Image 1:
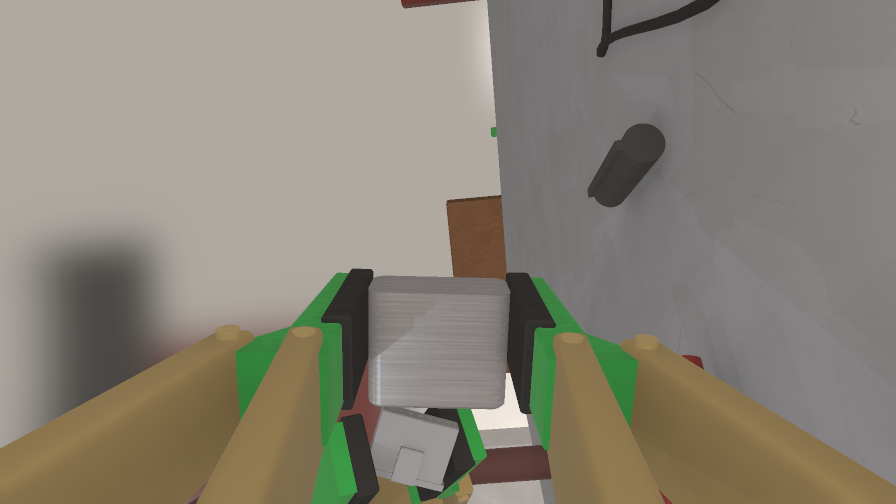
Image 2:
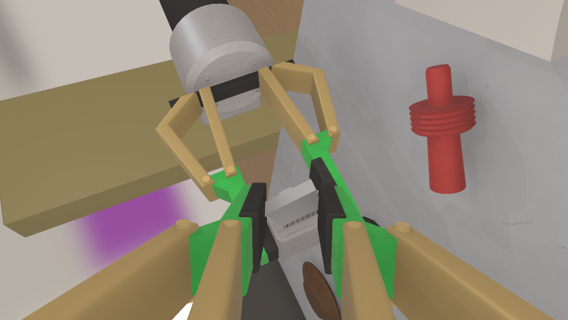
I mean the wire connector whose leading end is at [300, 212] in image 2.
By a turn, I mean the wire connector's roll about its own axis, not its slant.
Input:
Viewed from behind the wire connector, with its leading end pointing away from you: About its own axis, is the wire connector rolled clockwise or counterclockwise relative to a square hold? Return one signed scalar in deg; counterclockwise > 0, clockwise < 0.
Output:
21.8
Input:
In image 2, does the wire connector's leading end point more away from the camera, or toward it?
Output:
Away
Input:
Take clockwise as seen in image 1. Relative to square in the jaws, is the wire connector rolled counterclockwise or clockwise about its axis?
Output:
Clockwise
